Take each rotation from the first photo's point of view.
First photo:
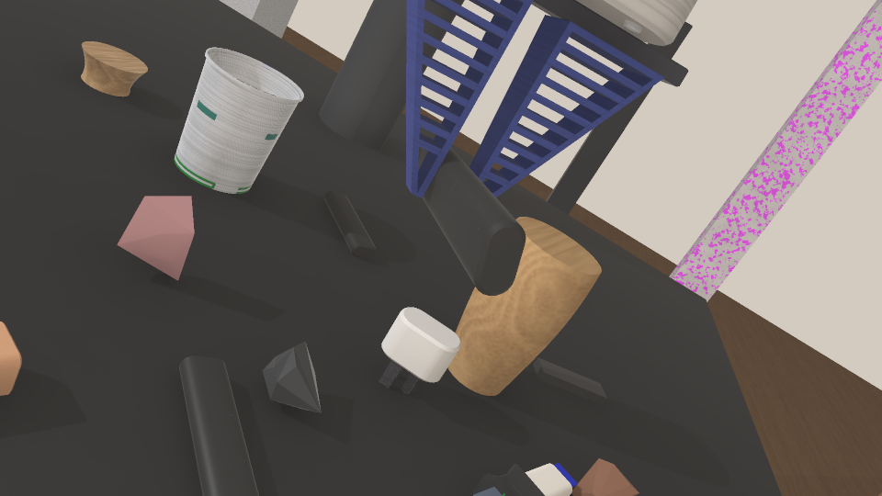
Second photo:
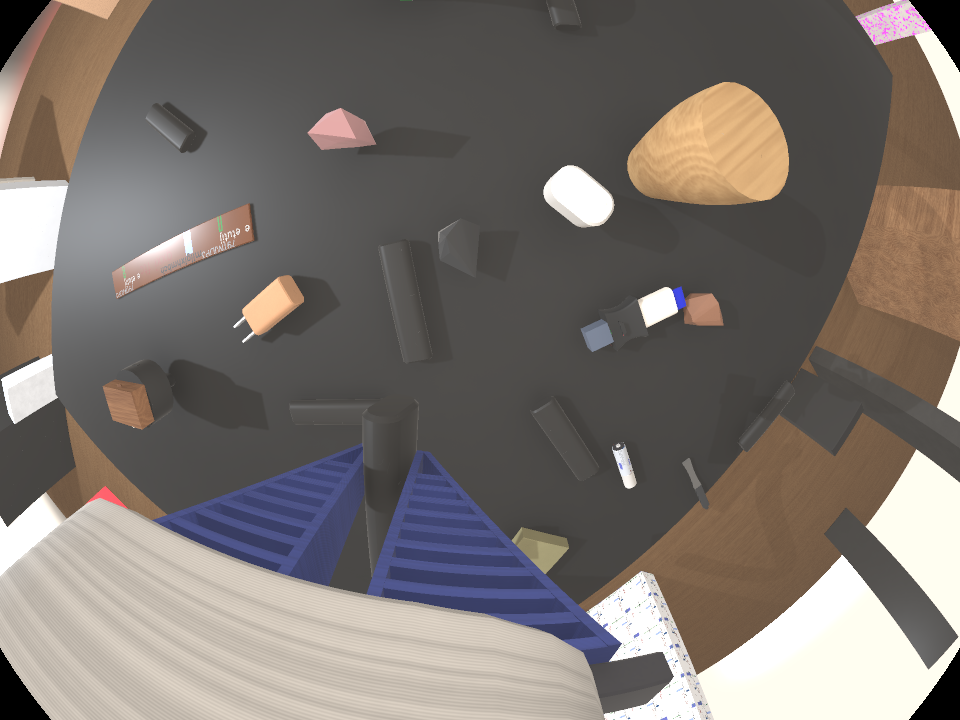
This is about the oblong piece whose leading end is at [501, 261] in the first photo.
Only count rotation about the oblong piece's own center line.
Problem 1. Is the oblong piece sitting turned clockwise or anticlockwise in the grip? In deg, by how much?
Anticlockwise, 15°

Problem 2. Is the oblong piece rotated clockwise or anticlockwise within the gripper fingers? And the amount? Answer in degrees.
Anticlockwise, 15°
